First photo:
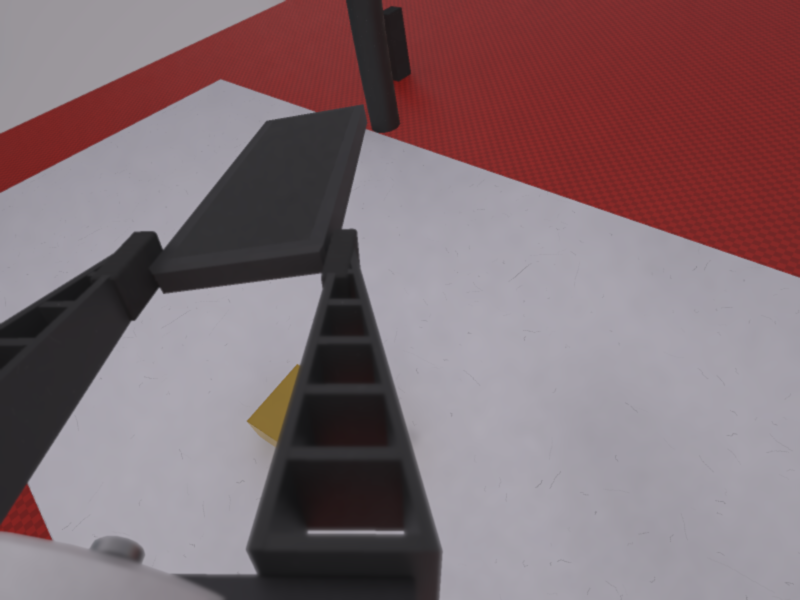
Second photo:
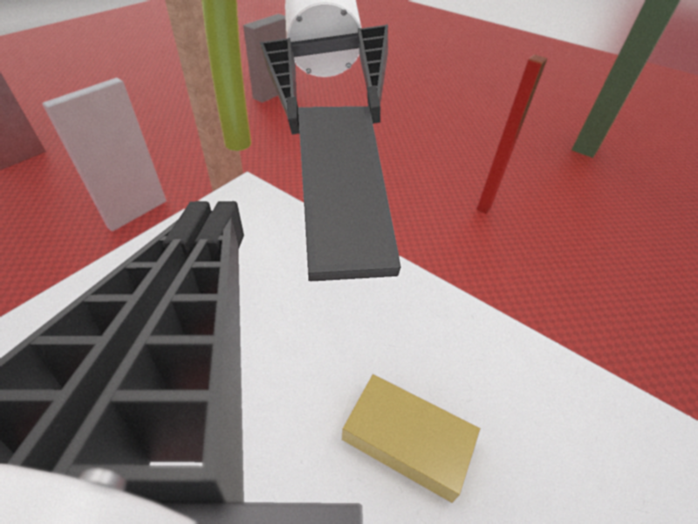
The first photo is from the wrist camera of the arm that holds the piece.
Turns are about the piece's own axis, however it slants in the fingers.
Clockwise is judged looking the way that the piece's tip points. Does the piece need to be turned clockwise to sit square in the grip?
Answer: yes
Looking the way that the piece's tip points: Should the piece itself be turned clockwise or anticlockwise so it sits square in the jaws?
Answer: clockwise
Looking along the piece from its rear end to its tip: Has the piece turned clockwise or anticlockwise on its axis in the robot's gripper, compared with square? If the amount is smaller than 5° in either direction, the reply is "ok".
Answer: anticlockwise
